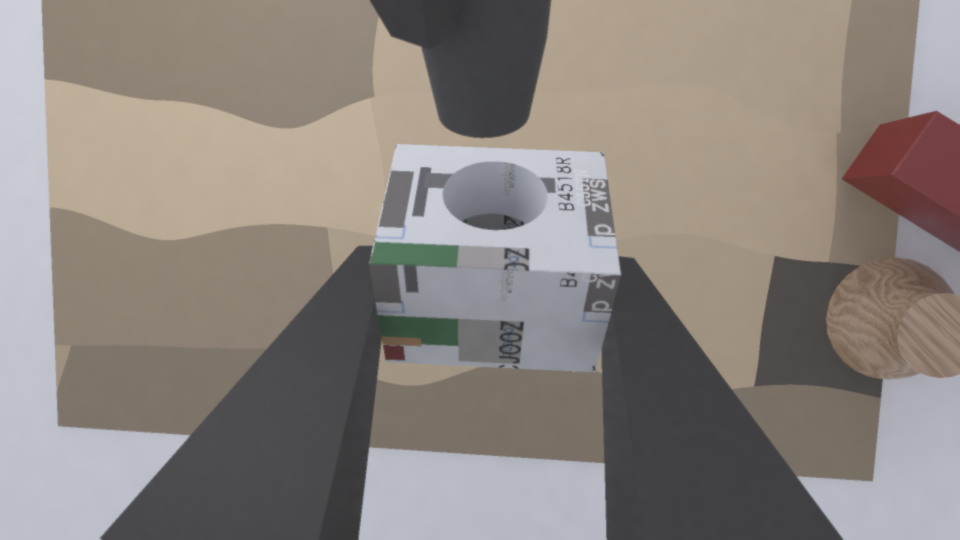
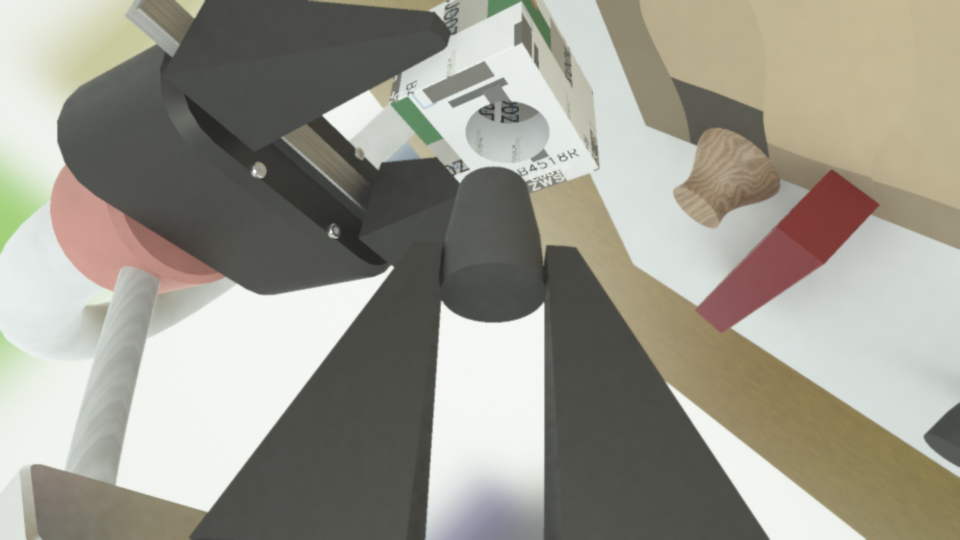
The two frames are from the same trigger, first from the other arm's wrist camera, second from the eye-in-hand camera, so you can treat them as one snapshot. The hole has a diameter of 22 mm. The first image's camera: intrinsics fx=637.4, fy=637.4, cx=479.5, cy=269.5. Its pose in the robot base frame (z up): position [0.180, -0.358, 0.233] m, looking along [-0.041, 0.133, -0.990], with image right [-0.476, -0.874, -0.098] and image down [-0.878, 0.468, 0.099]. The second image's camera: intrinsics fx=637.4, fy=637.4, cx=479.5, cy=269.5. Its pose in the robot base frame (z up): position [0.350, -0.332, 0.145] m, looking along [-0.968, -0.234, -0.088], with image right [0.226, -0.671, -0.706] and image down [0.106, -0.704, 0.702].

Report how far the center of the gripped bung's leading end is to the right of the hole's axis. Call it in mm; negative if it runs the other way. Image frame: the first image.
-2.7
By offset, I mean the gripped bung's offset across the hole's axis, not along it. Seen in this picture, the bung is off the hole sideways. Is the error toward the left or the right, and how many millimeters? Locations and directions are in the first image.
Toward the left, 2.7 mm
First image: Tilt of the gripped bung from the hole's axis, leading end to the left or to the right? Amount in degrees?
right, 2°
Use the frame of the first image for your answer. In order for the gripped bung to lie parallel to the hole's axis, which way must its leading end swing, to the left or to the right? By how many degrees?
left, 2°
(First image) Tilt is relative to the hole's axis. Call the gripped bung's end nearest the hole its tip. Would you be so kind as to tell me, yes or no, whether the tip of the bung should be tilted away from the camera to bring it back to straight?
Yes
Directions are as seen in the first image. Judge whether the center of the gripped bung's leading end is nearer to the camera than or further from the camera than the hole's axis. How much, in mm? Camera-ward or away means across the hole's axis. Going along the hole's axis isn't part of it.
nearer, 2.0 mm
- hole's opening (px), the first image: (495,193)
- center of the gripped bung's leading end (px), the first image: (483,112)
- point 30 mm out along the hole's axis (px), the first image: (500,61)
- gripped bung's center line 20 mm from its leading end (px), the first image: (482,2)
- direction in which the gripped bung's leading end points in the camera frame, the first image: [0.01, 0.71, 0.70]
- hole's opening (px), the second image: (507,133)
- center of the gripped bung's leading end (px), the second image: (493,191)
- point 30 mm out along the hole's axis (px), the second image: (505,224)
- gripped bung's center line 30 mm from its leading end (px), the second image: (493,294)
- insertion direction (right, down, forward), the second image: [0.04, -0.83, 0.56]
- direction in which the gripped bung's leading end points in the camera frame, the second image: [0.01, -0.80, 0.60]
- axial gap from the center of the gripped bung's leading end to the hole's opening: 20.9 mm
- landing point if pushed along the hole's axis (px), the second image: (495,129)
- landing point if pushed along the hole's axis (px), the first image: (482,199)
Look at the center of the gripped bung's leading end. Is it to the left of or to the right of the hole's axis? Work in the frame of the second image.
left
